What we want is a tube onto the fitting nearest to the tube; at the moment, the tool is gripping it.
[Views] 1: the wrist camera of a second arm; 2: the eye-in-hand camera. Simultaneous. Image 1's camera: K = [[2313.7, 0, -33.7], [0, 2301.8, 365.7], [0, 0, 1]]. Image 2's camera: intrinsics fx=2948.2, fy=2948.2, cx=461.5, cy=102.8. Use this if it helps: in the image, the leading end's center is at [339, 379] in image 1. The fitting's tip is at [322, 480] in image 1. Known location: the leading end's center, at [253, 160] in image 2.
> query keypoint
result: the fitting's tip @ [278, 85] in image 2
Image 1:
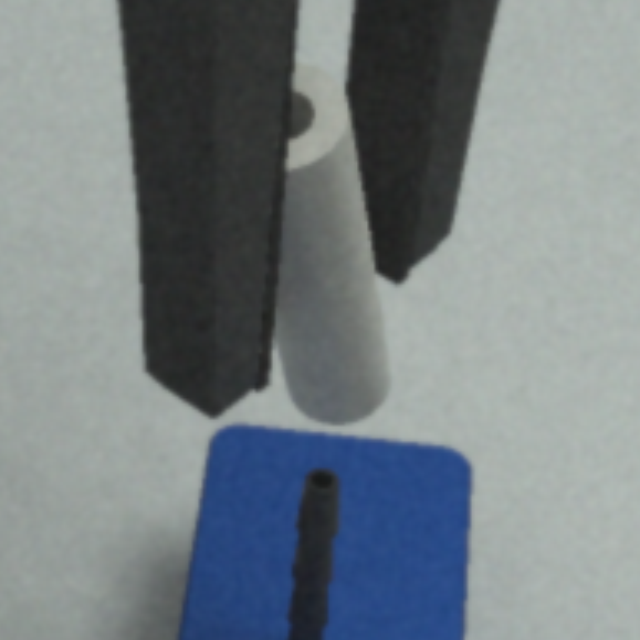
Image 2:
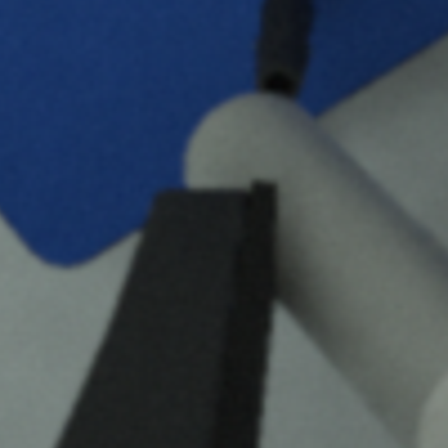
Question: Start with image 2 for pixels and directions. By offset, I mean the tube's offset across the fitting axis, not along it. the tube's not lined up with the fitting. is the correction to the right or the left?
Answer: to the right
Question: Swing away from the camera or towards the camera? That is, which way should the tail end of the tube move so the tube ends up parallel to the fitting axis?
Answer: Away
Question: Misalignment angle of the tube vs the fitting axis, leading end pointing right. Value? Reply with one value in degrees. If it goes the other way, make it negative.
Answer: -19.7
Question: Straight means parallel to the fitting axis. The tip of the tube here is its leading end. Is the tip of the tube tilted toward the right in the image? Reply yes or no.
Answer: no
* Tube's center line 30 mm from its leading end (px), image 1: [302, 205]
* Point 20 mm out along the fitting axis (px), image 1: [338, 321]
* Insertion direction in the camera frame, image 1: [0.04, 0.71, 0.70]
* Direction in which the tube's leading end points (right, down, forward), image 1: [0.23, 0.45, 0.86]
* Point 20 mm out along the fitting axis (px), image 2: [262, 212]
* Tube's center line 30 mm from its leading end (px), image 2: [415, 335]
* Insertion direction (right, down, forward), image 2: [-0.01, -0.40, 0.92]
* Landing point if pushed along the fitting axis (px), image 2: [263, 85]
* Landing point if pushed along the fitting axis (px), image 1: [329, 474]
